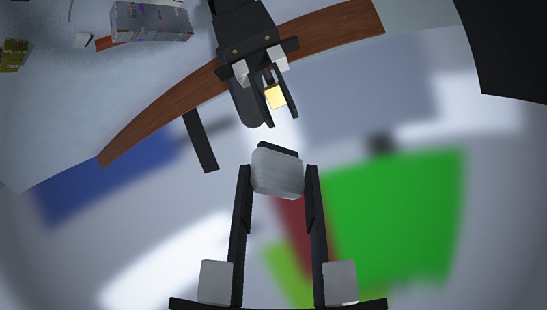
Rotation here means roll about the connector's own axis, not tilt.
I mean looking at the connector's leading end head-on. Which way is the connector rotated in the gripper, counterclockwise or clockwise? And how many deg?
counterclockwise, 30°

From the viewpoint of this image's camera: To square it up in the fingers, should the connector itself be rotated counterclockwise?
yes

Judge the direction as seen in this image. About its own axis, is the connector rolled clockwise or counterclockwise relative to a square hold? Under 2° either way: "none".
clockwise

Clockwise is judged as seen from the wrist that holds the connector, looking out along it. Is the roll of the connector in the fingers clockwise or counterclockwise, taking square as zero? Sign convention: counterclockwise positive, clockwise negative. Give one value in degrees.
-30
